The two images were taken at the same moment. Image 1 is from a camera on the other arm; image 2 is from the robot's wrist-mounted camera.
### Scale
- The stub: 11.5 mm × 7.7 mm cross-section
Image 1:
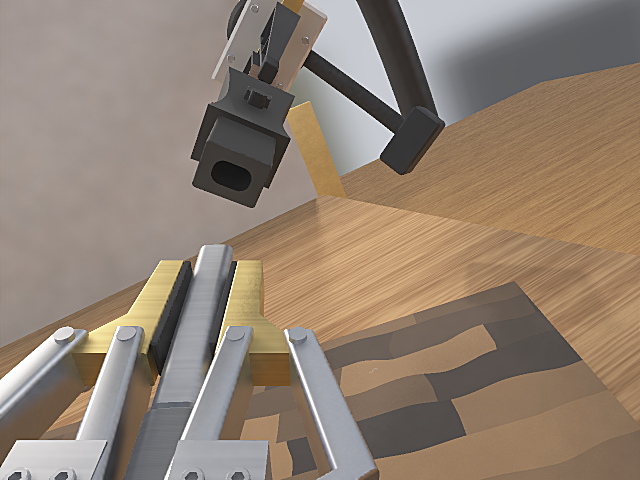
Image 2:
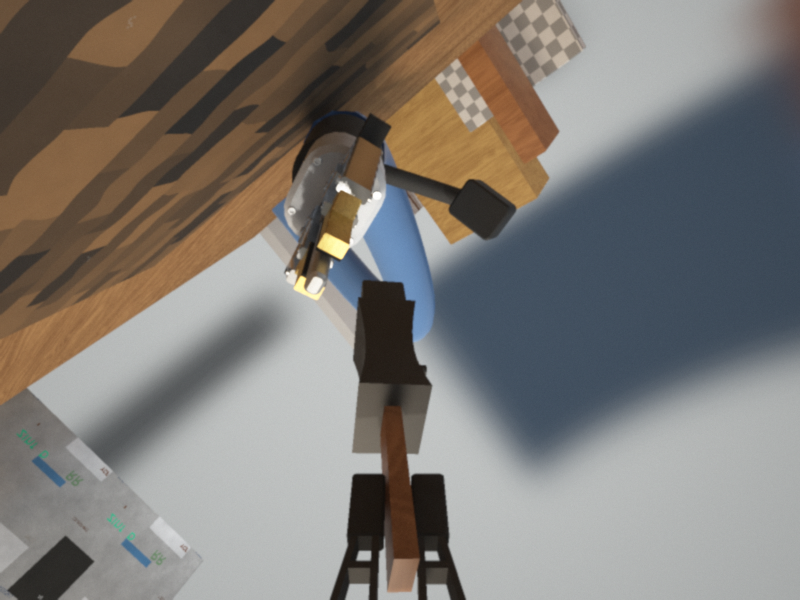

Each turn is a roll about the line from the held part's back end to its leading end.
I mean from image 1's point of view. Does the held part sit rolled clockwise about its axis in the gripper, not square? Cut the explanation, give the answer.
No
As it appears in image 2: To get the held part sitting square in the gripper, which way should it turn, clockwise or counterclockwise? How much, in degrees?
6 degrees counterclockwise
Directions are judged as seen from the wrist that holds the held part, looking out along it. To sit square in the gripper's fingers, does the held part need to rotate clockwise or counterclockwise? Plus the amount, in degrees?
6 degrees counterclockwise
